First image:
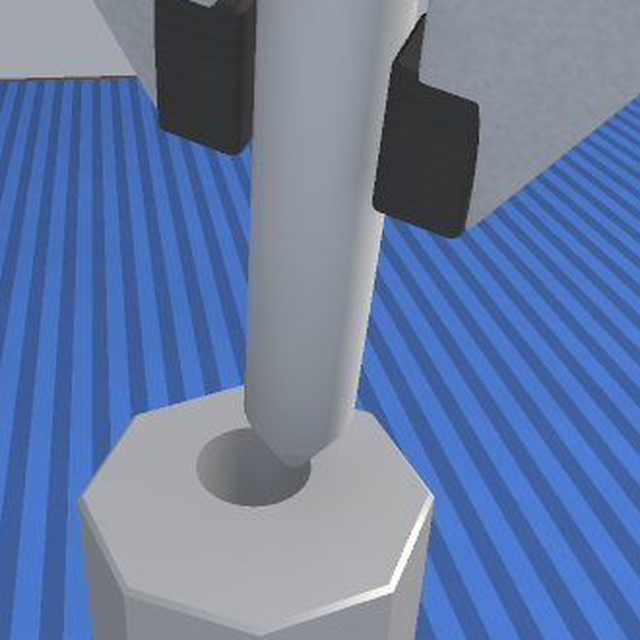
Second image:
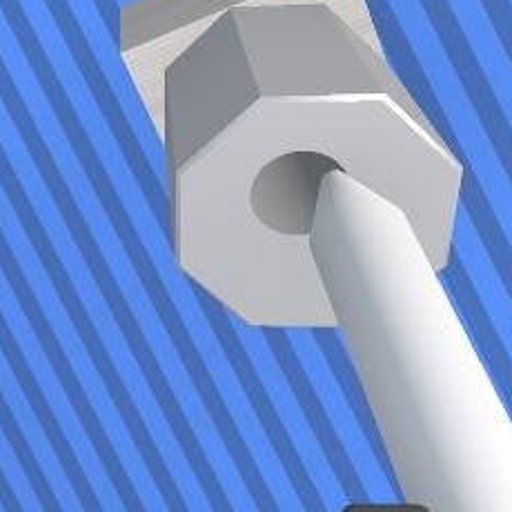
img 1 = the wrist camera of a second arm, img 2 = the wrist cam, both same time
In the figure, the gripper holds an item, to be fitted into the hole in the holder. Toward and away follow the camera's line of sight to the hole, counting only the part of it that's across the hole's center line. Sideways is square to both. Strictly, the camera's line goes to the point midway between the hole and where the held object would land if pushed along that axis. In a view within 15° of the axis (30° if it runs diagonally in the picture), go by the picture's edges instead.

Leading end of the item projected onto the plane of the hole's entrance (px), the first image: [293, 460]
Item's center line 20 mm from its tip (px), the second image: [378, 282]
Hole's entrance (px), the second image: [300, 194]
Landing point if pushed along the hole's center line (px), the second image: [331, 176]
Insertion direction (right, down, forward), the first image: [0.01, 0.69, 0.73]
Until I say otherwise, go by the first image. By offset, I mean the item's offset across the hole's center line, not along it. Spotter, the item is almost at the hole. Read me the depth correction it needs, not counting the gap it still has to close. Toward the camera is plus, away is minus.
+1.2 mm
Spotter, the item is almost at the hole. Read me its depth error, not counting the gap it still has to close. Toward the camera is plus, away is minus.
-1.2 mm
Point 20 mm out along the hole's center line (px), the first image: [254, 335]
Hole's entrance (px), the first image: [253, 466]
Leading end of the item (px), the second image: [332, 178]
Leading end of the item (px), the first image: [293, 456]
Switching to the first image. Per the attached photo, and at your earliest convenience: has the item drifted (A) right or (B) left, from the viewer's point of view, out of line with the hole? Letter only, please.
A
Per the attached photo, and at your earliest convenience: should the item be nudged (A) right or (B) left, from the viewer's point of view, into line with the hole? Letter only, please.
B
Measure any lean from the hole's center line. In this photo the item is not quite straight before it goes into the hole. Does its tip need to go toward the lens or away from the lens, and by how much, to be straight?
Toward the lens, 15.1°
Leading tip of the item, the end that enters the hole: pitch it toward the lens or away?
Toward the lens
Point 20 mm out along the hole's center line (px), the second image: [327, 270]
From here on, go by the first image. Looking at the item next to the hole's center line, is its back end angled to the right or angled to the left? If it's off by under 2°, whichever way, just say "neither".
neither
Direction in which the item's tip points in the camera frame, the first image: [0.00, 0.47, 0.88]
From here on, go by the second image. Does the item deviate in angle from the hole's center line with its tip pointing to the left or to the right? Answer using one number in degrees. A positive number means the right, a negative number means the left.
-0.8
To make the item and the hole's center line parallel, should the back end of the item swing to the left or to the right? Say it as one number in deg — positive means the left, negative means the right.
0.8
